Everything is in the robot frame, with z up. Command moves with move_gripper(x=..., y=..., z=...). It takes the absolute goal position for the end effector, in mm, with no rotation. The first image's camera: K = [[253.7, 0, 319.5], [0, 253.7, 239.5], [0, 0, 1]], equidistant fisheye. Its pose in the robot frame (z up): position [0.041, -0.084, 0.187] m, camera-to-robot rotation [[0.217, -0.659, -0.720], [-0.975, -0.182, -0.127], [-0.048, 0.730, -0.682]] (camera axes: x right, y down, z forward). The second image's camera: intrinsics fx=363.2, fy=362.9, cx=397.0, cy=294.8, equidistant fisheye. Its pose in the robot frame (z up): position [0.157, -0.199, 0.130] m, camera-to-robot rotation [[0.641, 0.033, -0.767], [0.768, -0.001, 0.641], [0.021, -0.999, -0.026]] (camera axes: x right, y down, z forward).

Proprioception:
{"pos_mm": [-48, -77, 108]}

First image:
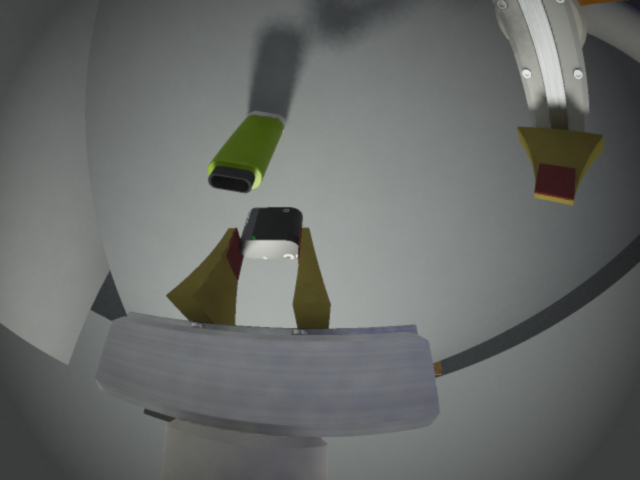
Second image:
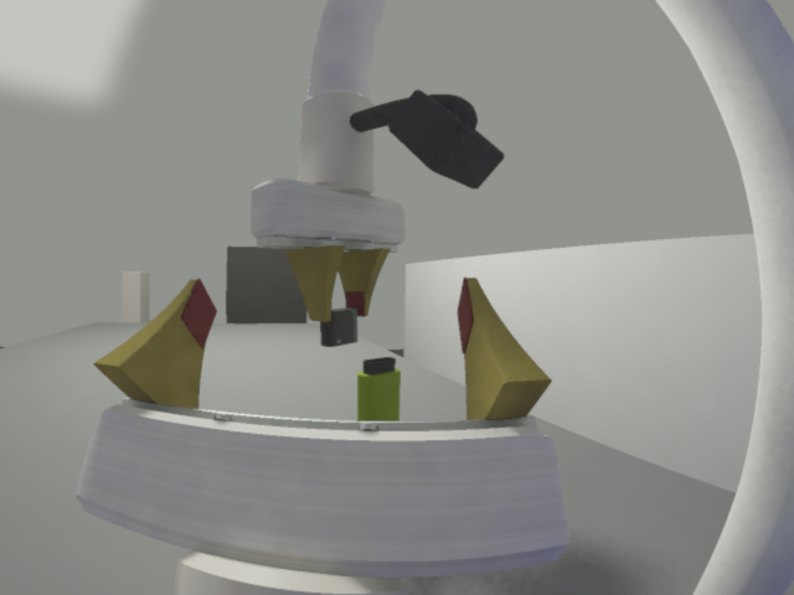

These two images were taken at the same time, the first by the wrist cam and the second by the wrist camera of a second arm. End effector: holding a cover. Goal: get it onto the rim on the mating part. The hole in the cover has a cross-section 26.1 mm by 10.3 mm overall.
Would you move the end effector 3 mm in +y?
move_gripper(x=-48, y=-74, z=108)
